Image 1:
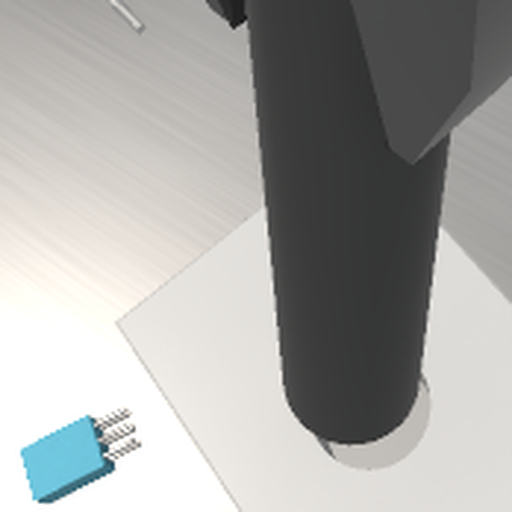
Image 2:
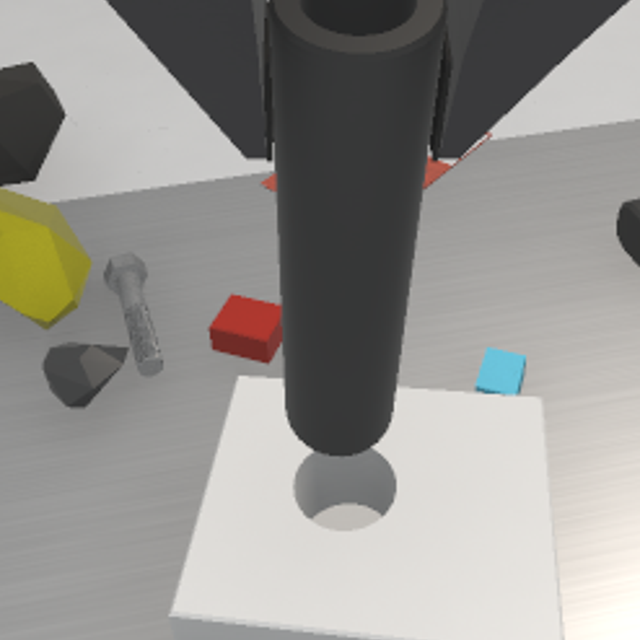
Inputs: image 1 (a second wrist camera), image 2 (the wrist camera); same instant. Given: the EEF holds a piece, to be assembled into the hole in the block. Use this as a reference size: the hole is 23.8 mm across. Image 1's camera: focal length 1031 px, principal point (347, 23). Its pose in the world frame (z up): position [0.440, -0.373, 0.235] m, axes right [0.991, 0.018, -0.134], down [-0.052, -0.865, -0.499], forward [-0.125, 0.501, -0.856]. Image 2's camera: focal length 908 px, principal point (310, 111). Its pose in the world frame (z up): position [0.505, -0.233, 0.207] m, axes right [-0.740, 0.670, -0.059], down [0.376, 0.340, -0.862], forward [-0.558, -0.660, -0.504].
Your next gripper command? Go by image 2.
Swing the piece's upper end 3 degrees to the left and 15 degrees away from the viewer, pivoting on its tip. Then slide it straight in.
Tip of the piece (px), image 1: (351, 376)
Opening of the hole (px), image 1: (369, 403)
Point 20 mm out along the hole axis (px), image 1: (355, 382)
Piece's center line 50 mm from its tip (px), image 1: (353, 215)
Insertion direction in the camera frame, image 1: [0.13, 0.50, 0.86]
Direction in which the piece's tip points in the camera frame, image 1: [0.00, 0.68, 0.73]
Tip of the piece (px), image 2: (339, 403)
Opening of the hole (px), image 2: (344, 484)
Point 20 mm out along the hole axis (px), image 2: (341, 424)
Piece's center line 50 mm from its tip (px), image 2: (345, 268)
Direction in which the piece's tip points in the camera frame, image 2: [0.00, 0.71, 0.71]
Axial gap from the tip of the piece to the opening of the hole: 26 mm
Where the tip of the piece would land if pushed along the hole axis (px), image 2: (344, 484)
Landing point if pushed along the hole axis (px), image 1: (369, 404)

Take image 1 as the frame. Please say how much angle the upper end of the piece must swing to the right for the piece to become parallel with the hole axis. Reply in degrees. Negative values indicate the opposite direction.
-8

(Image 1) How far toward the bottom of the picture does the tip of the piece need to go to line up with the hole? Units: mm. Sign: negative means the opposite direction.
0
